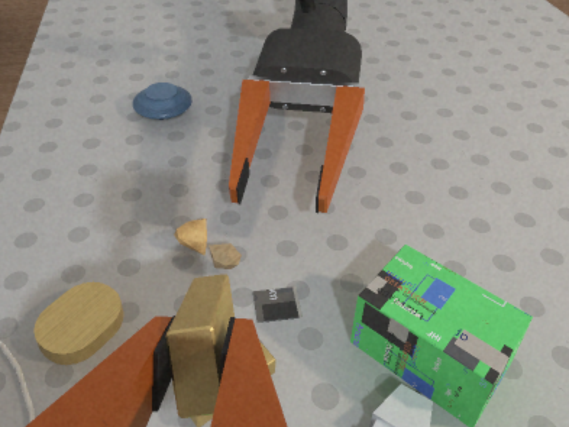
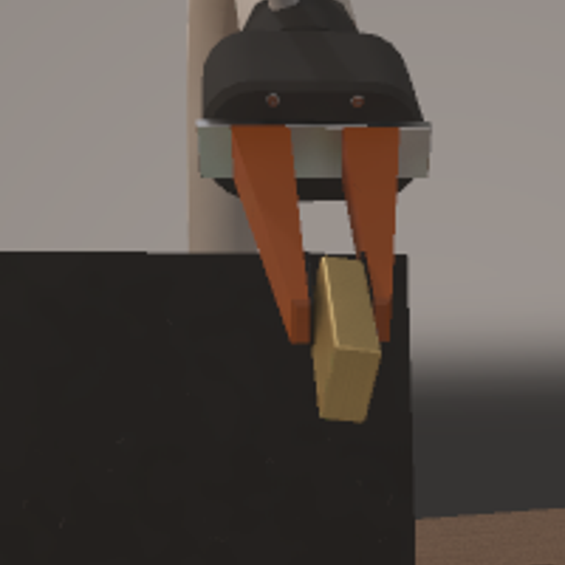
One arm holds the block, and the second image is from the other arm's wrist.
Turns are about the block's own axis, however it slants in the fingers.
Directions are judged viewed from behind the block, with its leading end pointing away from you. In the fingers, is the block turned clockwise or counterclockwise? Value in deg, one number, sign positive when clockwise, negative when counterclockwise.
-10
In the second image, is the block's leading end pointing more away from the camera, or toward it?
Toward
